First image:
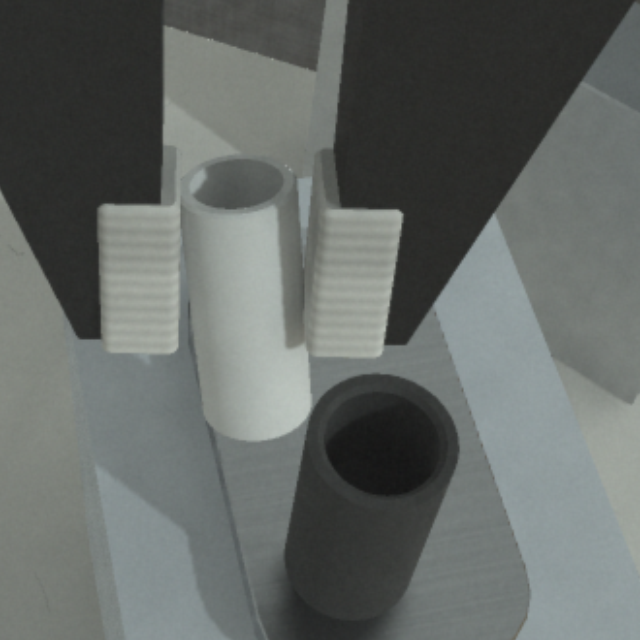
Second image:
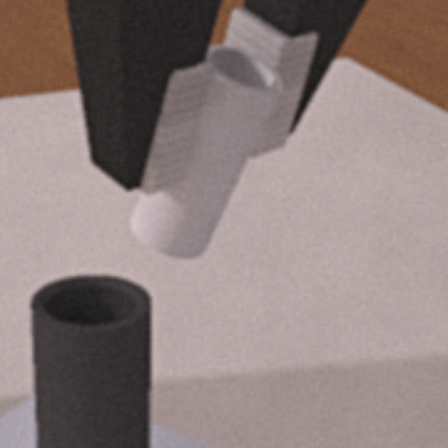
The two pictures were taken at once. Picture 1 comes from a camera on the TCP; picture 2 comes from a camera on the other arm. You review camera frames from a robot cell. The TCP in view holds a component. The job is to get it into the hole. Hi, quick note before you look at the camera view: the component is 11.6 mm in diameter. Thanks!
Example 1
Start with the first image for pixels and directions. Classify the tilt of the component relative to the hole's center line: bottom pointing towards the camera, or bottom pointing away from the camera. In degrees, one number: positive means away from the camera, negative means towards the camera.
-19
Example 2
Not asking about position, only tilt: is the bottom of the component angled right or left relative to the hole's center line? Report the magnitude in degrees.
Right, 11°
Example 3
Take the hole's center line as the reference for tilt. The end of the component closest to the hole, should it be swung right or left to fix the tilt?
It should be swung left.
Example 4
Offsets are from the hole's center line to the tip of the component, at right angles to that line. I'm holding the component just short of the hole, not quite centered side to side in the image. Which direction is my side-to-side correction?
Rightward.
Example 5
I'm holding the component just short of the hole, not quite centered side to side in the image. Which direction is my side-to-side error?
Leftward.
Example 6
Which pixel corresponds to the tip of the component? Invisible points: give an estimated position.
(256, 404)
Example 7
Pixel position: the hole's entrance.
(382, 439)
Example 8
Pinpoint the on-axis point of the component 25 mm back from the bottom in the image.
(238, 206)
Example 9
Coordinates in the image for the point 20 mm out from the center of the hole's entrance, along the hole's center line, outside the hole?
(410, 345)
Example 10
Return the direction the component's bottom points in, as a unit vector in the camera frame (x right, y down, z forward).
[0.10, 0.81, 0.57]
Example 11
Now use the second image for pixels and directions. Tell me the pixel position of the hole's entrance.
(91, 301)
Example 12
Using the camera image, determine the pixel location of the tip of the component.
(169, 233)
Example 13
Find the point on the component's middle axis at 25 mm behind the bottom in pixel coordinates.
(234, 85)
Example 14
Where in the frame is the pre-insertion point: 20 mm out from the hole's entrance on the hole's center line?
(88, 165)
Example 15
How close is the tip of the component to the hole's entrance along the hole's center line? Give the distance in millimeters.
6.2 mm
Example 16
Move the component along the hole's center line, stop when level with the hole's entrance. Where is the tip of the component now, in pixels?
(168, 272)
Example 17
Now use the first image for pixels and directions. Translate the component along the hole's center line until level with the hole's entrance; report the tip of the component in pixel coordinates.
(253, 431)
